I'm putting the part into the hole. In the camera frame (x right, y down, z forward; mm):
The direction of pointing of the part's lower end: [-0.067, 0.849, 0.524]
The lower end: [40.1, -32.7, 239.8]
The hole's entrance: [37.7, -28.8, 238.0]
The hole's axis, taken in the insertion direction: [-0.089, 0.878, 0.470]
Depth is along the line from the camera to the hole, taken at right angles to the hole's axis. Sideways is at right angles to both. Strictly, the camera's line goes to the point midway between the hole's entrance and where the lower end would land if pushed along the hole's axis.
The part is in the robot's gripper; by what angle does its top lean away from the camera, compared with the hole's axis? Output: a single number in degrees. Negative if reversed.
-4

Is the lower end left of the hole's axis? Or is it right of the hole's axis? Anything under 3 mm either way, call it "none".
none

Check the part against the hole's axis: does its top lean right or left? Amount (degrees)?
1° left

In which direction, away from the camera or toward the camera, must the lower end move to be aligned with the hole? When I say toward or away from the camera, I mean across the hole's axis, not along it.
Toward
